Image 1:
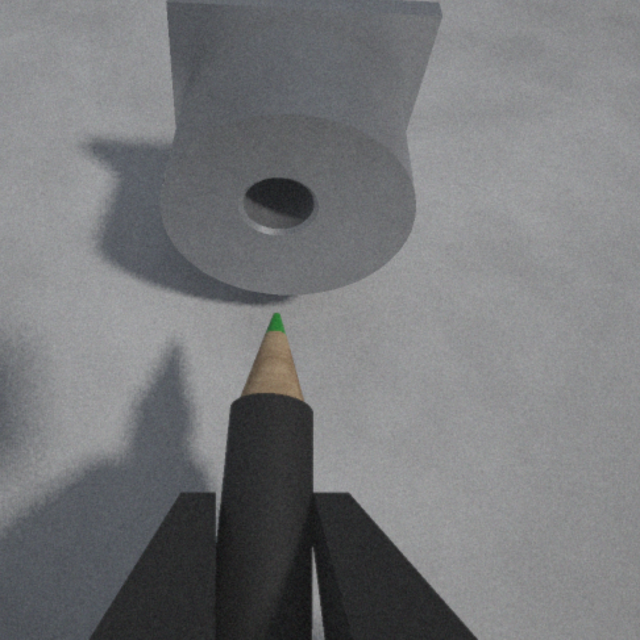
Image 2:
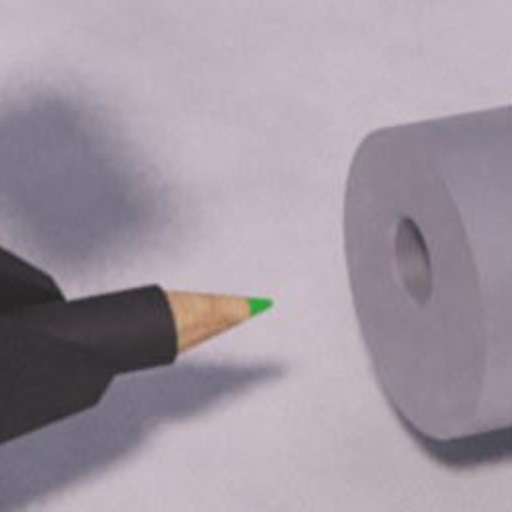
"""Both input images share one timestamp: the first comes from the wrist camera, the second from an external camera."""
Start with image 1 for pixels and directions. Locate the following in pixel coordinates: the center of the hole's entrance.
[278, 207]
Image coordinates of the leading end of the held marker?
[276, 314]
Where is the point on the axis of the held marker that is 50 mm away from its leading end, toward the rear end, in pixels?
[262, 574]
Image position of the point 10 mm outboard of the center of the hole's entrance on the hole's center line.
[276, 239]
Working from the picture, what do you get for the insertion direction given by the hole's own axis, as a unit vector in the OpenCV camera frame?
[0.10, -0.79, 0.60]
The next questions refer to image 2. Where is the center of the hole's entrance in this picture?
[409, 261]
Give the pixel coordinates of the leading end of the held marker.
[271, 302]
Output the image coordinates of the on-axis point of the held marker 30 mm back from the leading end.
[124, 331]
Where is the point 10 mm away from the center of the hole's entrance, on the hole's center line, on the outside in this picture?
[361, 270]
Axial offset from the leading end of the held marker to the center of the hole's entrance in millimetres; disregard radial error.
29.0 mm
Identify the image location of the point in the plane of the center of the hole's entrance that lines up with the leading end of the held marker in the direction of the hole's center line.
[409, 276]
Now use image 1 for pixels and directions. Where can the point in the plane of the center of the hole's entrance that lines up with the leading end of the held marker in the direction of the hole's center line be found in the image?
[282, 216]
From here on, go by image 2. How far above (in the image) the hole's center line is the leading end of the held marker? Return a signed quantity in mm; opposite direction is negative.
-2.8
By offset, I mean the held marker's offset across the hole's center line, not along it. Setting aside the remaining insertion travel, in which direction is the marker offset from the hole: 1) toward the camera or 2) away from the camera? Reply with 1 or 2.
2
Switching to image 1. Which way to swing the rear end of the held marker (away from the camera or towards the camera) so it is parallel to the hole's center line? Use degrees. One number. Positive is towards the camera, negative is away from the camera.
0.0
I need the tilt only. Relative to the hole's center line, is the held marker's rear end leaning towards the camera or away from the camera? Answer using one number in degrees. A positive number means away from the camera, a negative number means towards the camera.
0.0
